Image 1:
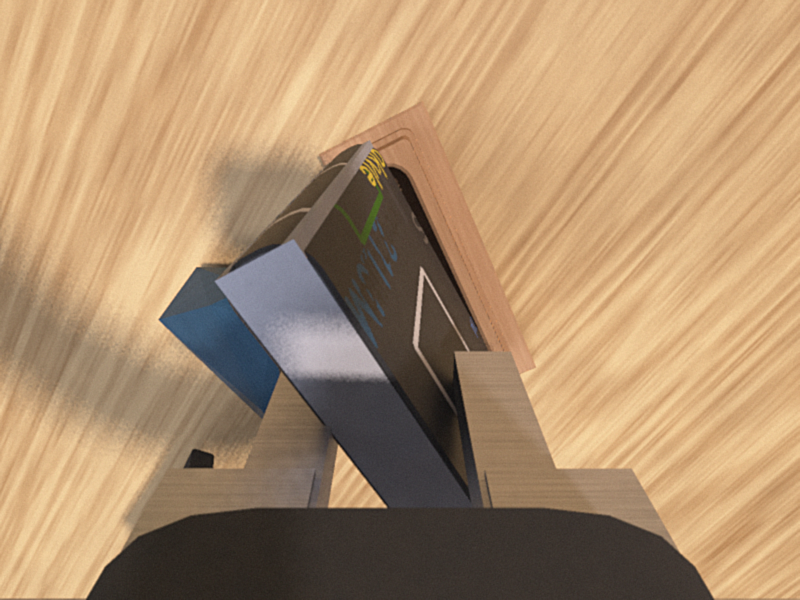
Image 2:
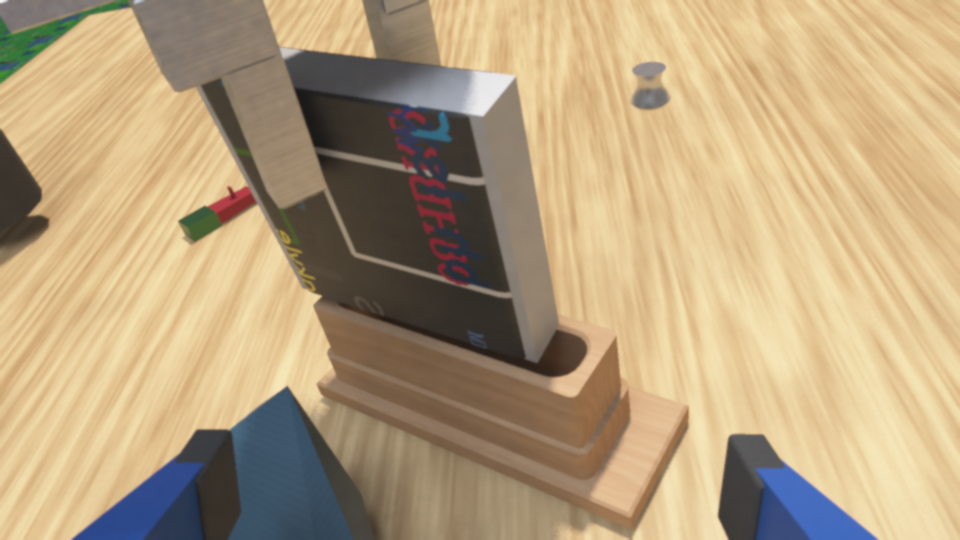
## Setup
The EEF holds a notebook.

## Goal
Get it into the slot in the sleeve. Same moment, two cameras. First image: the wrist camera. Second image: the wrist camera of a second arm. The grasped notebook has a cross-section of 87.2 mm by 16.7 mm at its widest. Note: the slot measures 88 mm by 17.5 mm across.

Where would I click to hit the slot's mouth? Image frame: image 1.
[432, 291]
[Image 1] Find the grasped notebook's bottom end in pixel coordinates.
[416, 270]
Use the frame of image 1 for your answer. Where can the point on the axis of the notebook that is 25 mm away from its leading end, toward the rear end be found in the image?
[411, 306]
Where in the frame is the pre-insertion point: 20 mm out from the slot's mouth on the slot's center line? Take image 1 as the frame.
[436, 315]
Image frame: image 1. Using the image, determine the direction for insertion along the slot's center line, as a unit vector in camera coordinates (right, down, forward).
[0.01, -0.37, 0.93]
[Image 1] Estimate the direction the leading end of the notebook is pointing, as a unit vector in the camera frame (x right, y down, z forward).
[0.08, -0.46, 0.88]
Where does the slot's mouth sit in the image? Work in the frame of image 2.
[452, 318]
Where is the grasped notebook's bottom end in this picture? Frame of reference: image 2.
[420, 304]
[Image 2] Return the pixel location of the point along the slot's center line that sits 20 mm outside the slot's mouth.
[438, 267]
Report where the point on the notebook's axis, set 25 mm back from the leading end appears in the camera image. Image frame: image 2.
[399, 246]
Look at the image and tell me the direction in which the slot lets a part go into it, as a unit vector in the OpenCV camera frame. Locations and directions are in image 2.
[0.18, 0.77, 0.61]
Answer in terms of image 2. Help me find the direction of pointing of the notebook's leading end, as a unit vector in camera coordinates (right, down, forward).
[0.19, 0.69, 0.70]
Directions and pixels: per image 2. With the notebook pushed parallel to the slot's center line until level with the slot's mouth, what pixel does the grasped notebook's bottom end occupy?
[423, 312]
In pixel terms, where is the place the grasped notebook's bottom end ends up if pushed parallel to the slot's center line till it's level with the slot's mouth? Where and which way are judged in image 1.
[415, 266]
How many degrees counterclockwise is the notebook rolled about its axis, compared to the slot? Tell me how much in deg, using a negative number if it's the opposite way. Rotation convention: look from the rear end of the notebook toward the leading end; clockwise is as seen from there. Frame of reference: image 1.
+3
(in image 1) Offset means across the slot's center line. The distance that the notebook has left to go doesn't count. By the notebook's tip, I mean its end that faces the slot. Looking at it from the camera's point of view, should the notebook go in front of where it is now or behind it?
behind
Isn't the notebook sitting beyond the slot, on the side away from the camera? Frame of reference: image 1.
No
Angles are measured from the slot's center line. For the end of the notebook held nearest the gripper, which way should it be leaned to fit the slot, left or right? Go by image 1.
right
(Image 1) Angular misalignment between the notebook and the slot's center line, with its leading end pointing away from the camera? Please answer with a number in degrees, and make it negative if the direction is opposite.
-5
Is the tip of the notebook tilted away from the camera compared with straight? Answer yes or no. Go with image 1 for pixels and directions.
no
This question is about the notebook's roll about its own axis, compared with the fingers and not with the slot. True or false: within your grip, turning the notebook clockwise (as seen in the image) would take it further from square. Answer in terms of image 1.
False
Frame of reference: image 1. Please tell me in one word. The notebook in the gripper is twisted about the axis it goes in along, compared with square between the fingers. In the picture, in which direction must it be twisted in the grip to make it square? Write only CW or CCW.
CW
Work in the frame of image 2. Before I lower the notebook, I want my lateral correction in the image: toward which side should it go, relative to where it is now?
The right.
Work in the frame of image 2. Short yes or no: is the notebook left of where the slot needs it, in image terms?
Yes
